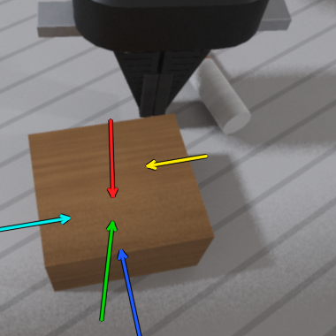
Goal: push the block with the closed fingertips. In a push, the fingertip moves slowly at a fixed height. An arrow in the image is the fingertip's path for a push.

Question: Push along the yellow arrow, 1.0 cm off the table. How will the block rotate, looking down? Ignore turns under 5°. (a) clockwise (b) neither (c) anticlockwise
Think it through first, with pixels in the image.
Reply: The push goes from (206, 156) to (147, 165).
In the image, it goes mostly left.
The center of mass is at (114, 201). Projected to the push's height, it's at (114, 208).
The push's line passes above the center of mass.
Pushing left, above the center of mass, turns it counterclockwise.
Answer: c
